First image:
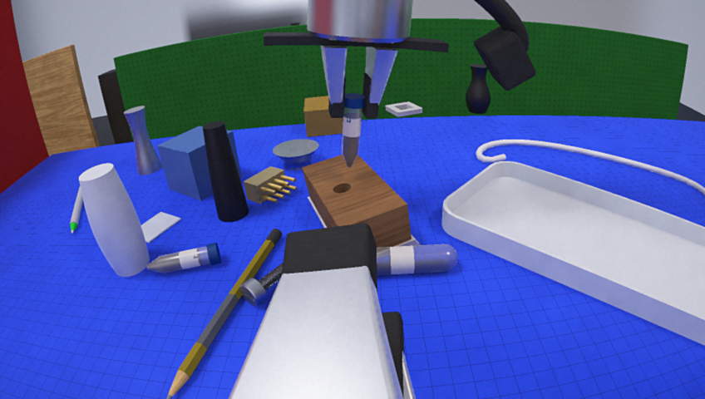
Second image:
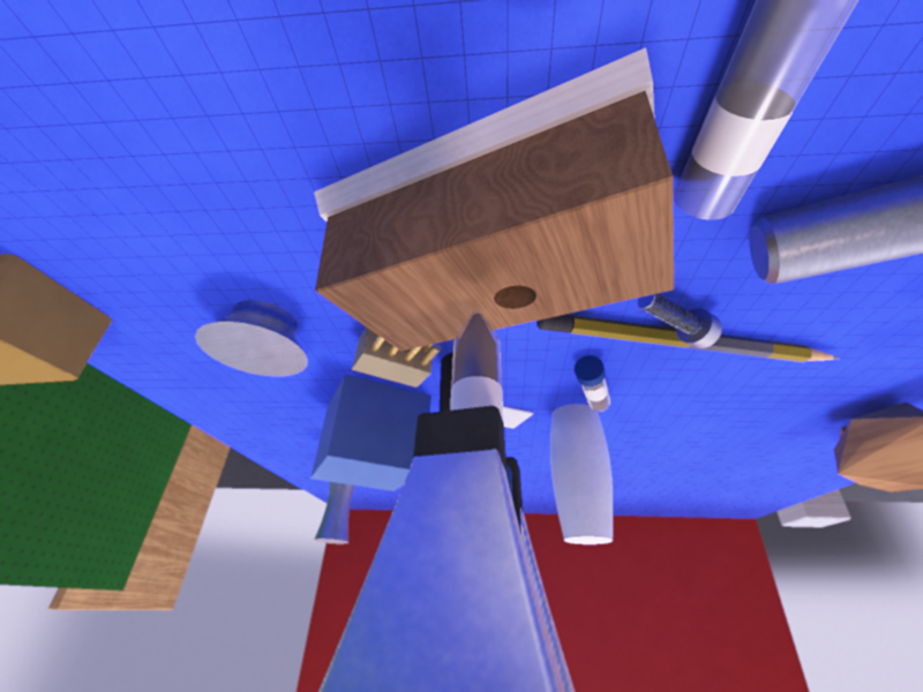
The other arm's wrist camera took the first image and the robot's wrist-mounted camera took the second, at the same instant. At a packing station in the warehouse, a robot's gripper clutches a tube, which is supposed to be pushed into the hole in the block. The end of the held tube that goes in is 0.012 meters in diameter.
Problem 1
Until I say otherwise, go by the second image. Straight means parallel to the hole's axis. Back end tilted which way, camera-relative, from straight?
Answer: Toward the camera.
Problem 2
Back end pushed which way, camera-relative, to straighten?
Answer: Away from the camera.
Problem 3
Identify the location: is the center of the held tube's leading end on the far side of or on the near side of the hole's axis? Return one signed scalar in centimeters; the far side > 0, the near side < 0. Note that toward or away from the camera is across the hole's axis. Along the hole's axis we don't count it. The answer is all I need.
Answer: -0.68
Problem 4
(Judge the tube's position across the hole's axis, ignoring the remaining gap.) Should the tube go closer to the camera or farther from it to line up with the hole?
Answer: Farther
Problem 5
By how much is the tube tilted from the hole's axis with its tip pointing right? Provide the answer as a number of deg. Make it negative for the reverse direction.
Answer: 1
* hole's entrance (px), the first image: (341, 188)
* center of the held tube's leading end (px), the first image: (349, 167)
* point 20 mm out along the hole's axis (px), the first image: (336, 162)
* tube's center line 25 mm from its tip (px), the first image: (351, 134)
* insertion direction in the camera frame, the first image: [0.18, 0.83, 0.52]
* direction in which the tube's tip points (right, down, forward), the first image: [-0.06, 0.85, 0.52]
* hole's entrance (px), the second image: (515, 297)
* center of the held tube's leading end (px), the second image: (477, 314)
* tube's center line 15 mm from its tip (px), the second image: (476, 356)
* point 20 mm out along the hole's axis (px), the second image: (519, 358)
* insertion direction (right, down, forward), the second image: [-0.01, -0.90, 0.43]
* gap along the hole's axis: 0.91 cm
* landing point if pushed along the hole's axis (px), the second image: (476, 287)
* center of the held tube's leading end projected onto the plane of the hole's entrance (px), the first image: (351, 178)
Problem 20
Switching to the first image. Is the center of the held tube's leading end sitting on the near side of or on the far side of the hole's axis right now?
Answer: far side
